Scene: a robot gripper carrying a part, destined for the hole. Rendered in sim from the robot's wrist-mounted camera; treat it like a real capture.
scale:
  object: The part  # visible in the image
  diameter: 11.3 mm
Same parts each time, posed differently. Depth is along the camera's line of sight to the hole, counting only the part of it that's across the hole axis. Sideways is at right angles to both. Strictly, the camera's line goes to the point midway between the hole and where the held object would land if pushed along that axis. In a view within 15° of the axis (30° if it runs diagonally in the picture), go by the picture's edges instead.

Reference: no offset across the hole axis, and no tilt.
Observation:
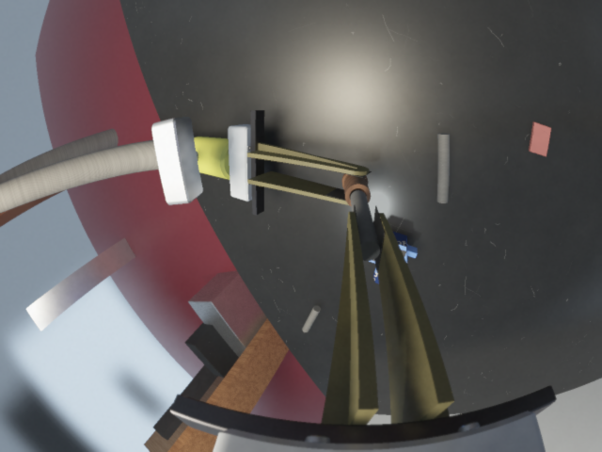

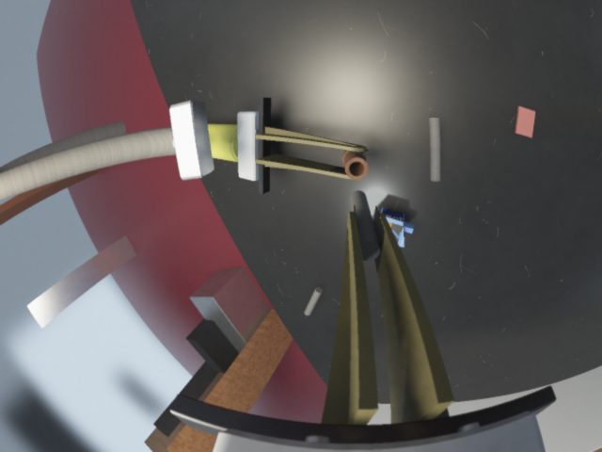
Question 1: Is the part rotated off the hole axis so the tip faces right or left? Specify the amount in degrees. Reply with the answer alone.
0°
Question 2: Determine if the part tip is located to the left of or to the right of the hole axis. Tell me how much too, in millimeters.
Left, 3.9 mm
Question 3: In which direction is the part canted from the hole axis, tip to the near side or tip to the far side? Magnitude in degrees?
0°
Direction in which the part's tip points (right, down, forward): [0.13, -0.48, 0.87]

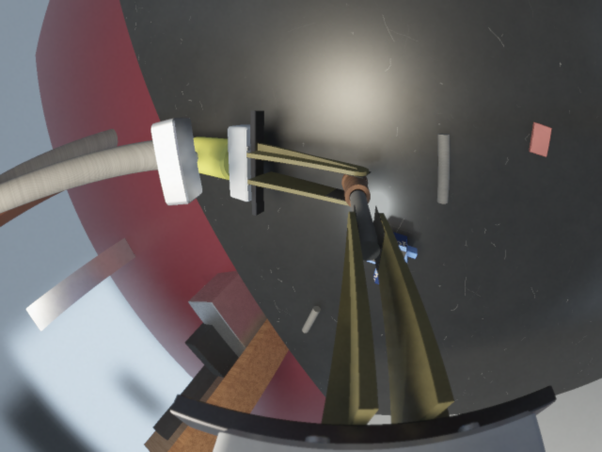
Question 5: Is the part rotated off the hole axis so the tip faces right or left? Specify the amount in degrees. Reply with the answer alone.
0°
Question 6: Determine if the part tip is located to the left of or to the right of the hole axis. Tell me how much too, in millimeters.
Left, 0.1 mm
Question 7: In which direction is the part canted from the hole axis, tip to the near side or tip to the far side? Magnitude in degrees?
0°
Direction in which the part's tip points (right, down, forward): [0.13, -0.47, 0.87]

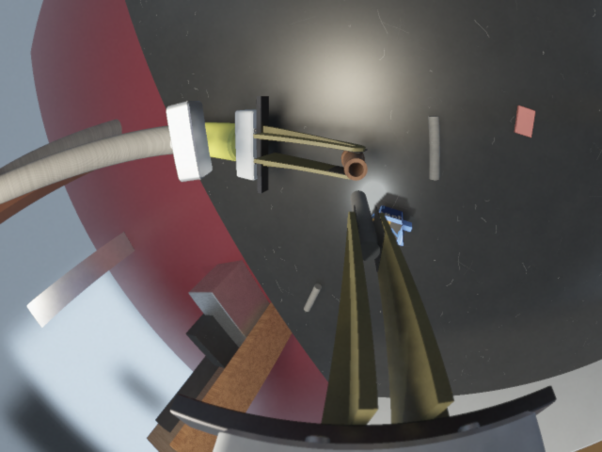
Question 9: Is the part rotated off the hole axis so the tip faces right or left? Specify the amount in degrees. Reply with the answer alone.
0°
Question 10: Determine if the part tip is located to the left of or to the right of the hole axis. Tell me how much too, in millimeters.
Left, 3.4 mm
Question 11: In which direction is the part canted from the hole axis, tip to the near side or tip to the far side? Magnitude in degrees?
Far side, 2°
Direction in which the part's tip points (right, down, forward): [0.13, -0.48, 0.87]

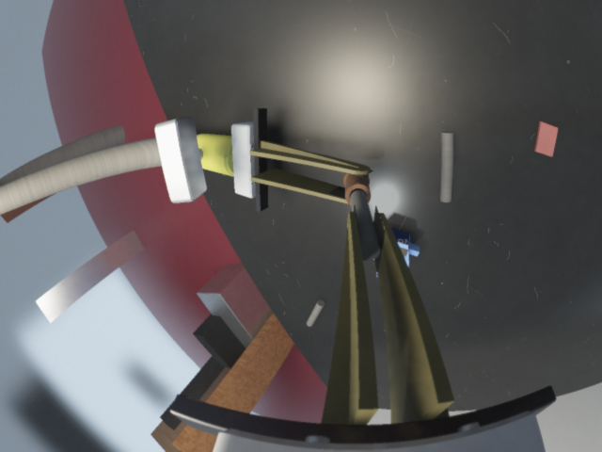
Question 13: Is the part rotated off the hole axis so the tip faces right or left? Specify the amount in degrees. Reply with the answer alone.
Left, 2°
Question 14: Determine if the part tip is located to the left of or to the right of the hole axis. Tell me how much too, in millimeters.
0.0 mm
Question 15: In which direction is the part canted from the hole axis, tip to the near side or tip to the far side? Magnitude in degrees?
Far side, 2°
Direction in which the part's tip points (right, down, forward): [0.13, -0.48, 0.87]

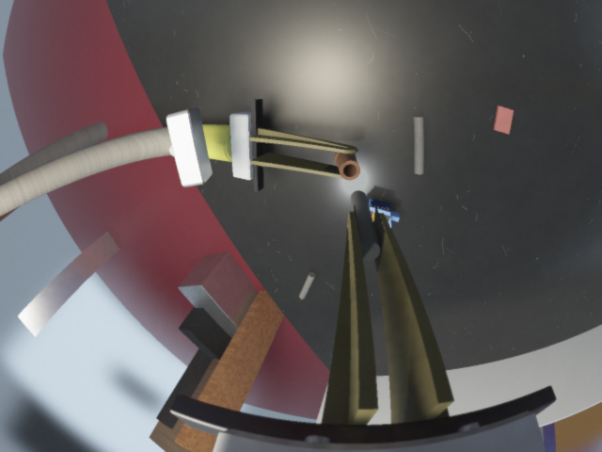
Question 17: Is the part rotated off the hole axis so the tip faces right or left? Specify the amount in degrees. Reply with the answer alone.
Right, 3°
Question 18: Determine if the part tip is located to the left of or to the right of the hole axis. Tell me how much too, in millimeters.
Left, 1.8 mm
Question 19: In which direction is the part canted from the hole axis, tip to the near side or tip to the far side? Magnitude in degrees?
Far side, 7°
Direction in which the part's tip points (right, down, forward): [0.13, -0.48, 0.87]

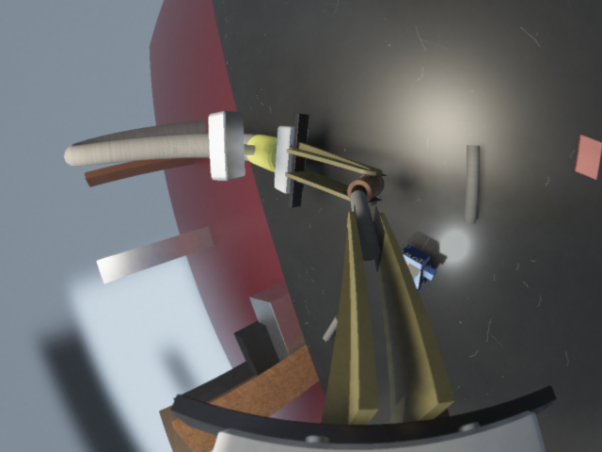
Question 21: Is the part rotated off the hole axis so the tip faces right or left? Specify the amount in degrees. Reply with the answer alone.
Left, 24°
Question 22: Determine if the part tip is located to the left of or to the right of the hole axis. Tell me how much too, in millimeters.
Right, 1.8 mm
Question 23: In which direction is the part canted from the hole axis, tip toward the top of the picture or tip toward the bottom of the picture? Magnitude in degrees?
Up, 6°
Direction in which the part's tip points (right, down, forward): [0.13, -0.48, 0.87]

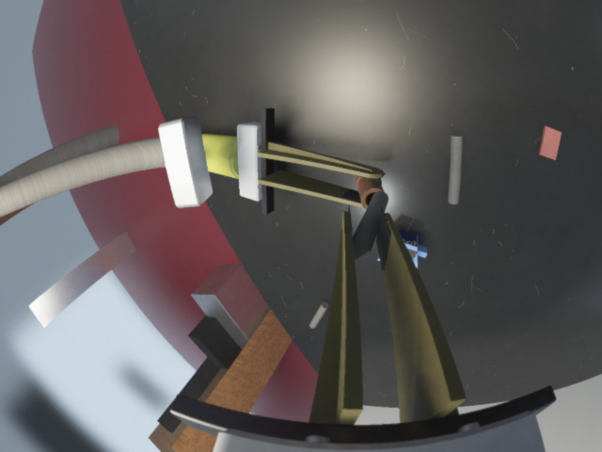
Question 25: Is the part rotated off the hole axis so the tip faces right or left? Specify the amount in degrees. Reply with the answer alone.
Right, 16°
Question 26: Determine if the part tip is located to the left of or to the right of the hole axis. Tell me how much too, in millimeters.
Right, 4.9 mm
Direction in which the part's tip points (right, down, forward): [0.43, -0.47, 0.77]
